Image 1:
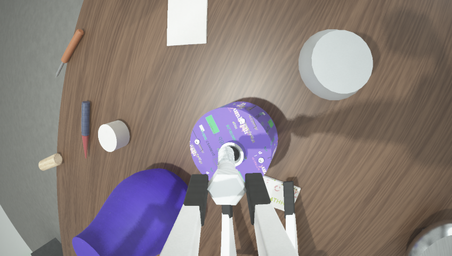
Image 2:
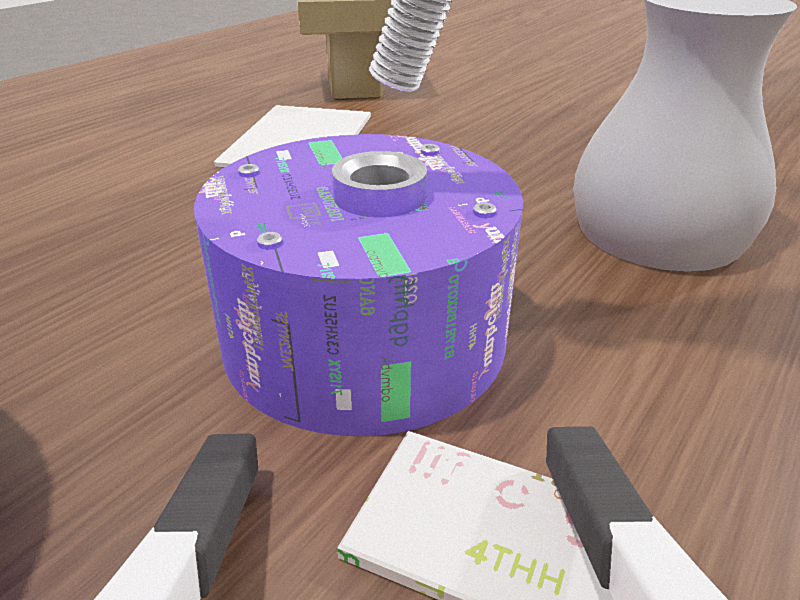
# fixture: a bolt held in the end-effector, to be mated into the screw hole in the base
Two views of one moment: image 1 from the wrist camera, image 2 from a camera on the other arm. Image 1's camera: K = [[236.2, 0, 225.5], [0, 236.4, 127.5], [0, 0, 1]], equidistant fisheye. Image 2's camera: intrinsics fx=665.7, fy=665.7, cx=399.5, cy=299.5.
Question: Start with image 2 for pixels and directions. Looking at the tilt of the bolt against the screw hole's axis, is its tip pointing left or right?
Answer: left
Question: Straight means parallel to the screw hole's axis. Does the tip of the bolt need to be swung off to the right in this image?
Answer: Yes.
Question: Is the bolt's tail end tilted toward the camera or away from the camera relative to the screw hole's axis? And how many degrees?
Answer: toward, 5°
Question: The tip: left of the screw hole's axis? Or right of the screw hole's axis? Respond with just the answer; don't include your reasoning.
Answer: right
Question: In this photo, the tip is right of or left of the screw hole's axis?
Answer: right
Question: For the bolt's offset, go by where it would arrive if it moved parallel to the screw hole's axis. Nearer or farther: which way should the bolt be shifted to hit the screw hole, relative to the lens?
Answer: Nearer
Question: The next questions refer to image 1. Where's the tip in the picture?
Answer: (226, 153)
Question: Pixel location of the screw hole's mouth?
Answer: (231, 154)
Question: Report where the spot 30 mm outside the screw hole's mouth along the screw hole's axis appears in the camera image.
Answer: (218, 168)
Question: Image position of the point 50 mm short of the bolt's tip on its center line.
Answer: (226, 184)
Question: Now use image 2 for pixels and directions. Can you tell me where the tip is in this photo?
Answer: (393, 78)
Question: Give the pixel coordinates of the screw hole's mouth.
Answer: (379, 169)
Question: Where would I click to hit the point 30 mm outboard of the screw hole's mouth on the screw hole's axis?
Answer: (377, 28)
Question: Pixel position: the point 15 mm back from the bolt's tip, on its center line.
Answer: (418, 11)
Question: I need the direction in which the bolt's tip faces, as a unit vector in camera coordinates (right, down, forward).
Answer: [-0.34, 0.73, 0.60]
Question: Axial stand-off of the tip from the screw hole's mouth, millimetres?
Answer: 18.0 mm
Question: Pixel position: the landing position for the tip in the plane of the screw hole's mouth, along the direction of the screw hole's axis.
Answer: (394, 156)
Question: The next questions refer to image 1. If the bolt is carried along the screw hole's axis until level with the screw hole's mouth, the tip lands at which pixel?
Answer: (233, 146)
